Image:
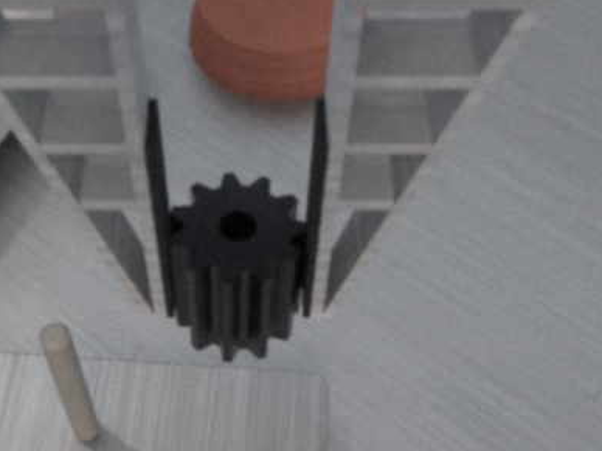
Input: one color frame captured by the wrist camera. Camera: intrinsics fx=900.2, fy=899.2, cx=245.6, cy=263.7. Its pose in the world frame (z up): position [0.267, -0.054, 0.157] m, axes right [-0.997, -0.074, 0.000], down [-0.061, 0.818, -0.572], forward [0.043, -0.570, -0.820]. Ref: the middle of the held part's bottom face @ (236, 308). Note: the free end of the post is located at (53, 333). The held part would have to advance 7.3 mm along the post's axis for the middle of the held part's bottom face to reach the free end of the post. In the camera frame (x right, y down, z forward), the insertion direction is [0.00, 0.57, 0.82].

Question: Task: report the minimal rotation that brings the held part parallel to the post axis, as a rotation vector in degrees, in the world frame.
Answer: [0, 1, 0]
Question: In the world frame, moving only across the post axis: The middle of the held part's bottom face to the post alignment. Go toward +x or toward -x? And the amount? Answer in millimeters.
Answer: 32 mm +x
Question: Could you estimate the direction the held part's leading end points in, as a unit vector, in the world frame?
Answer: [0.02, 0.00, -1.00]
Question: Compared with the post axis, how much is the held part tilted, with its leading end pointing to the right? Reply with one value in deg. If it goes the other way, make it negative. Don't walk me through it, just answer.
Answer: -1
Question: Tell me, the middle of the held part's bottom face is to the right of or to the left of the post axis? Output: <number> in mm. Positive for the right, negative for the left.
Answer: +31
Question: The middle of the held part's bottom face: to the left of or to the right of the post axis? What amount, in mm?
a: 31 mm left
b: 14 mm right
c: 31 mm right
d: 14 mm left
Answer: c
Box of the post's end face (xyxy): [43, 324, 64, 342]
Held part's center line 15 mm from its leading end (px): (237, 256)
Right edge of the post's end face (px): (64, 331)
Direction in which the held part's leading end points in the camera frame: [-0.01, 0.57, 0.82]
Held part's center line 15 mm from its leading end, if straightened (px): (235, 256)
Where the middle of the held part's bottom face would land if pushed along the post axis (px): (237, 330)
